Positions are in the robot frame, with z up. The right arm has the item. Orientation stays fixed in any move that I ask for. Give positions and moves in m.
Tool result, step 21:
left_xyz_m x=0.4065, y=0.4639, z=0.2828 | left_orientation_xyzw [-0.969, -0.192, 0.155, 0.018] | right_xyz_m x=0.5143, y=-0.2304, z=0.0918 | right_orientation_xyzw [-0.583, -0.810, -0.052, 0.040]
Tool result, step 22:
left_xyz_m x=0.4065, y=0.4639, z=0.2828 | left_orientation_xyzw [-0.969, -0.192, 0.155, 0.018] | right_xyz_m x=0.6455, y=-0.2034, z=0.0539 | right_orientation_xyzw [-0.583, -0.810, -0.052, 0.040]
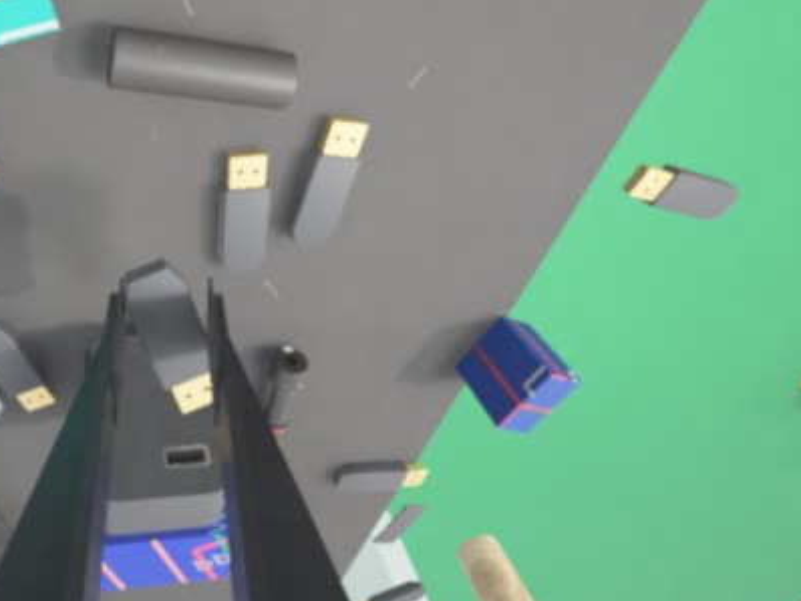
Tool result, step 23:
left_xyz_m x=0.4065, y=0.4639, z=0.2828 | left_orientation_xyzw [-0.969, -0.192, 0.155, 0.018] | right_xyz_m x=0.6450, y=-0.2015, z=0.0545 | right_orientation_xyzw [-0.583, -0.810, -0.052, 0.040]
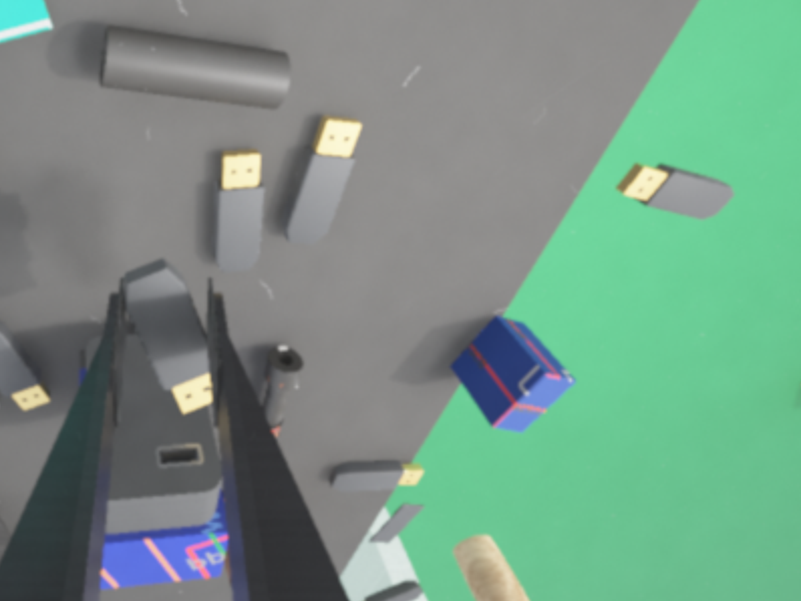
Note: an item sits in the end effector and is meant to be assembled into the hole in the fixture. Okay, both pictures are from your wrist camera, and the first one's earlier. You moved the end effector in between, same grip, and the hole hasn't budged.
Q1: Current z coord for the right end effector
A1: 0.0545 m

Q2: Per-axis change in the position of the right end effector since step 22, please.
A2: x=-0.0005, y=0.0019, z=0.0006

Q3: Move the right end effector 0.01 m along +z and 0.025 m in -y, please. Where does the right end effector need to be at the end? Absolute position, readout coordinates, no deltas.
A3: x=0.6450, y=-0.2265, z=0.0645
